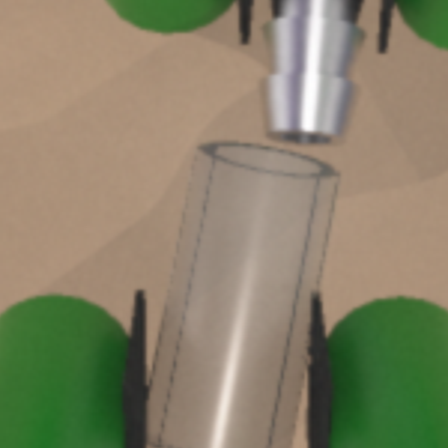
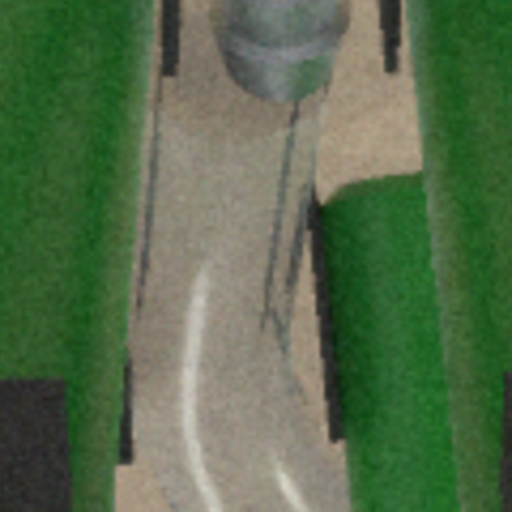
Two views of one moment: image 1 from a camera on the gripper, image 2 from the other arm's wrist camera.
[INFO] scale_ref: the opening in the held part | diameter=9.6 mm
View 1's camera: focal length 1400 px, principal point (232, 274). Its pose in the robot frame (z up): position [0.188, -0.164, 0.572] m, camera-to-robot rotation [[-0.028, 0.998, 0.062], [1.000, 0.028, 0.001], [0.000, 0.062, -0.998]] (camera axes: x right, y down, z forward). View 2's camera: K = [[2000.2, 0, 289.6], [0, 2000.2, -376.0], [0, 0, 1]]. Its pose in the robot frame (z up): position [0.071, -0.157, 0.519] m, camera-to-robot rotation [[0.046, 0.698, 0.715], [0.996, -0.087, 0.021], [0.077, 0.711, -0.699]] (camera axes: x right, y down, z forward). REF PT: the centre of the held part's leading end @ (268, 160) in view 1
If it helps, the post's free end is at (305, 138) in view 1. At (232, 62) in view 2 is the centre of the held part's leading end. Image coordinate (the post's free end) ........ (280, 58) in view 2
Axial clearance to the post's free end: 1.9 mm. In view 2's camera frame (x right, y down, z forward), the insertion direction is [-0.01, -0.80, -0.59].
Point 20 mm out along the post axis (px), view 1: (288, 365)
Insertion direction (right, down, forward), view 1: [0.08, -0.99, 0.10]
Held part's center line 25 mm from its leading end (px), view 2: (204, 293)
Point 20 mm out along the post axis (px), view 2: (283, 248)
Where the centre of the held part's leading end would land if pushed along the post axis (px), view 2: (231, 42)
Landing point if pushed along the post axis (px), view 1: (269, 139)
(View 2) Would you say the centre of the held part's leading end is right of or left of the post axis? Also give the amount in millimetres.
Left, 3.2 mm
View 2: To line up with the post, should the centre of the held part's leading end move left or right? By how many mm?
Right, 3.2 mm
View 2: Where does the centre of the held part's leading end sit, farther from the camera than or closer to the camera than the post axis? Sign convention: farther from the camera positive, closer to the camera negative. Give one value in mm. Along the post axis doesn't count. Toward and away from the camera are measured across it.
1.4
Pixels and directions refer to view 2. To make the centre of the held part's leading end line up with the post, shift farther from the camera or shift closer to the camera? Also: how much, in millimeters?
Closer, 1.4 mm
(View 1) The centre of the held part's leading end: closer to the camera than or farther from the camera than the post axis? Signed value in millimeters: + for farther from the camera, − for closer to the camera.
1.5
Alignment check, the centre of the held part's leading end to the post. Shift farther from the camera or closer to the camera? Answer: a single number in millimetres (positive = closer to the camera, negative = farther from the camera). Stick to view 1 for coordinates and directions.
1.5
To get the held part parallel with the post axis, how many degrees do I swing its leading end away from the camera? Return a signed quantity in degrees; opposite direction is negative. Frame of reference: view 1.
0
